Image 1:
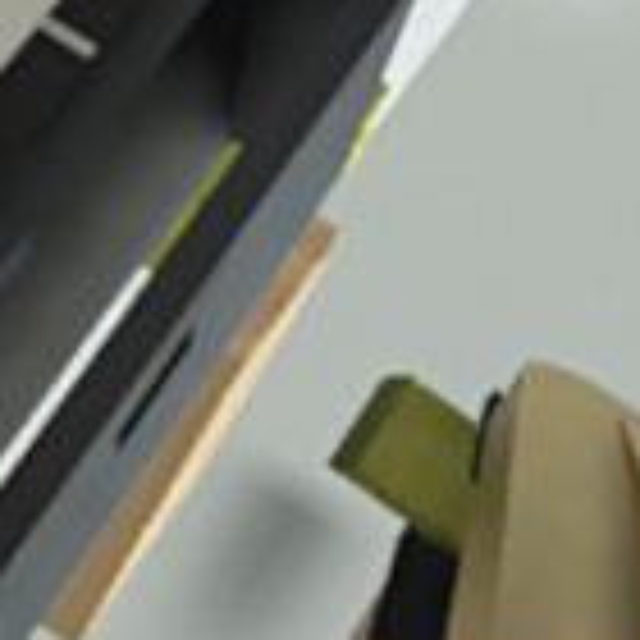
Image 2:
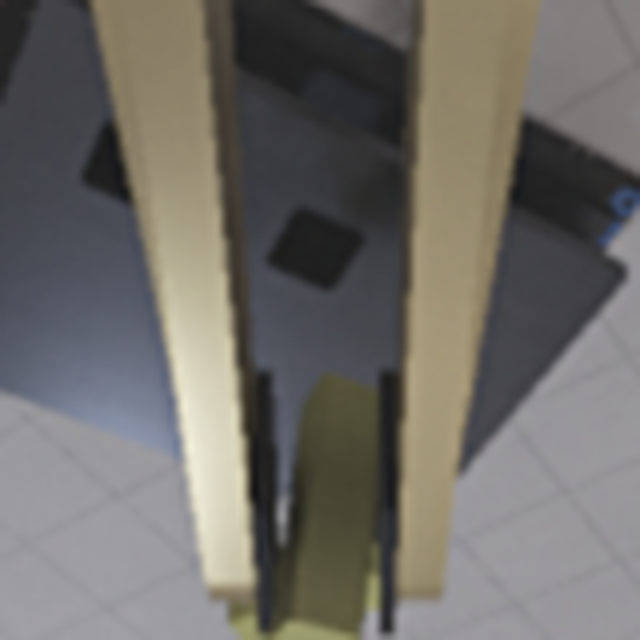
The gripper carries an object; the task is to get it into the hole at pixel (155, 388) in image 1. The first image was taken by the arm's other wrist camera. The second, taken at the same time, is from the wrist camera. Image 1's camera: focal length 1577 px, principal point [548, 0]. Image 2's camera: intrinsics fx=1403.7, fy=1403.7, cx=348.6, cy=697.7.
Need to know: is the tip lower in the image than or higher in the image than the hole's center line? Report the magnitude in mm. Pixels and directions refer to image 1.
higher, 6.4 mm
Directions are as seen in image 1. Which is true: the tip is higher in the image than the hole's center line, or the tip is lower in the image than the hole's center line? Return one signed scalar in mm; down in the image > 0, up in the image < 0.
-6.4
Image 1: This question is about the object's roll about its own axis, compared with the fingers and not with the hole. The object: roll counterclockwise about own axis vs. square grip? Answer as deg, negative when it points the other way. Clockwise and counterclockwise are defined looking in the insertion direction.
-23
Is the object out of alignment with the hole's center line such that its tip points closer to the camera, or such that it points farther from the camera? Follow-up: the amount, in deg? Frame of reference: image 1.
closer, 13°
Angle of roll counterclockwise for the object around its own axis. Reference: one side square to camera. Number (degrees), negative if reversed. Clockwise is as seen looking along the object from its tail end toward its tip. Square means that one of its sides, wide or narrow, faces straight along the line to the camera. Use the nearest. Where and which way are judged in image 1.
-7
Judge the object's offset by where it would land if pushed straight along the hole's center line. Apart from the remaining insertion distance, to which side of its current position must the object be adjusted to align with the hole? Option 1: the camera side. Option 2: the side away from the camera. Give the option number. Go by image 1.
1
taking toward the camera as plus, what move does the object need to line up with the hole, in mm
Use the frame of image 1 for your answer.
+8.9 mm
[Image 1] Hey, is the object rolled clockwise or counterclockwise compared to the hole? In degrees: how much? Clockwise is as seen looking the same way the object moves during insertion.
counterclockwise, 5°
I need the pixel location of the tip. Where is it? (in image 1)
[369, 421]
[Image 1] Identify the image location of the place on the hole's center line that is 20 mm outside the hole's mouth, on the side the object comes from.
[386, 535]
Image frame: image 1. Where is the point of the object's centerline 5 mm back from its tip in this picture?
[418, 456]
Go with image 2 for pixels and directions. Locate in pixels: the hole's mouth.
[315, 250]
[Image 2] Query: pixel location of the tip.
[344, 402]
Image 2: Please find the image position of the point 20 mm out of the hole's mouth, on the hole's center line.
[314, 362]
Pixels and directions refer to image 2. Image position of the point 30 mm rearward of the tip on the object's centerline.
[316, 625]
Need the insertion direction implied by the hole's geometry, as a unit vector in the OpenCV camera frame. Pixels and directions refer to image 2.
[-0.01, -0.81, 0.59]
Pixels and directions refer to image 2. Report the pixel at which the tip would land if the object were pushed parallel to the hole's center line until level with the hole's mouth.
[343, 320]
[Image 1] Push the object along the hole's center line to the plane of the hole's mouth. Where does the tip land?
[211, 321]
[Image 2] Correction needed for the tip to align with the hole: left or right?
left
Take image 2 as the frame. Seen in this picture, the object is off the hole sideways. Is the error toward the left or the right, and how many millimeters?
Toward the right, 3.4 mm
